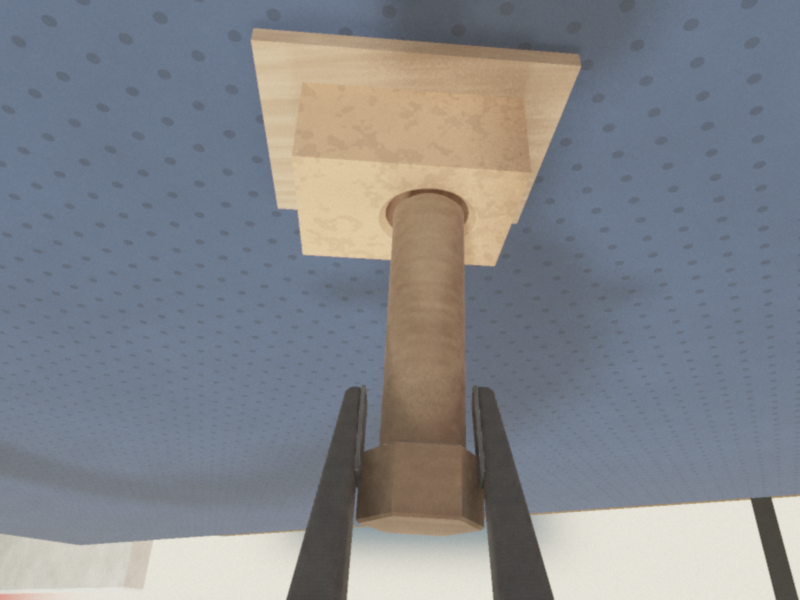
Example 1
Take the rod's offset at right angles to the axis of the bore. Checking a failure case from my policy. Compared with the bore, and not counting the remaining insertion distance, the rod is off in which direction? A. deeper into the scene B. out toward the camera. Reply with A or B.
B
